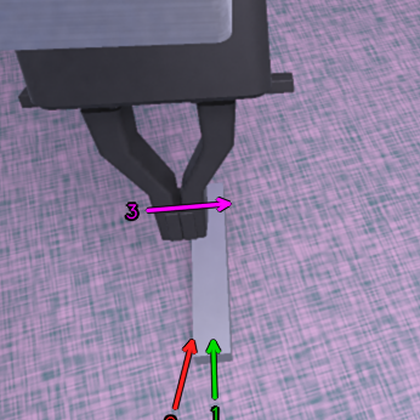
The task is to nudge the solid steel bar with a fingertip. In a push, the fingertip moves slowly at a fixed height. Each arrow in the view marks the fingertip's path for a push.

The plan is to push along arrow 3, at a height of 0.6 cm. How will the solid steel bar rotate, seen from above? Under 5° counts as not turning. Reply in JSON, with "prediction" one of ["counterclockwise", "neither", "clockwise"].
{"prediction": "clockwise"}
